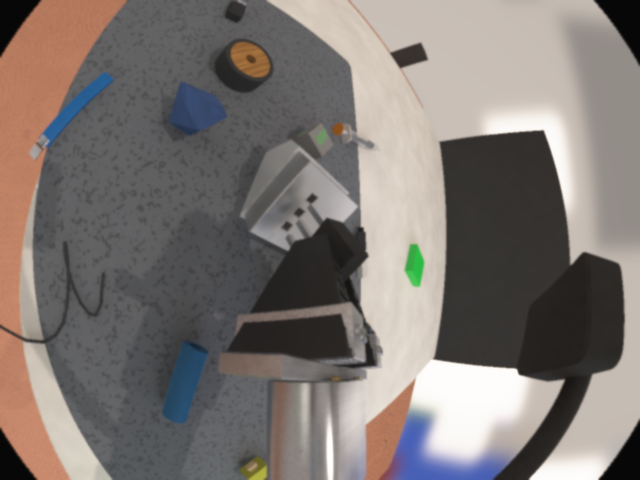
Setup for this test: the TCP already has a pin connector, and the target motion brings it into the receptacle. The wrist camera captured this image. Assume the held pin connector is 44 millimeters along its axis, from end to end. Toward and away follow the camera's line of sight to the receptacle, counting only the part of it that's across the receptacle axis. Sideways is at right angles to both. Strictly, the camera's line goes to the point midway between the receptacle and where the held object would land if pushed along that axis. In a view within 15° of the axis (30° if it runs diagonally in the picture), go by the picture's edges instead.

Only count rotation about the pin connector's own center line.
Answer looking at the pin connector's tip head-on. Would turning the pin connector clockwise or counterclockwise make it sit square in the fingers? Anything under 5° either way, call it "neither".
Counterclockwise
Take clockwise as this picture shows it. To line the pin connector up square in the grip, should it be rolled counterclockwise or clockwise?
Clockwise
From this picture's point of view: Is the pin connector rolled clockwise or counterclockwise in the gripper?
Counterclockwise
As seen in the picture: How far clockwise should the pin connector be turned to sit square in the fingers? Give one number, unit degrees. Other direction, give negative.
30
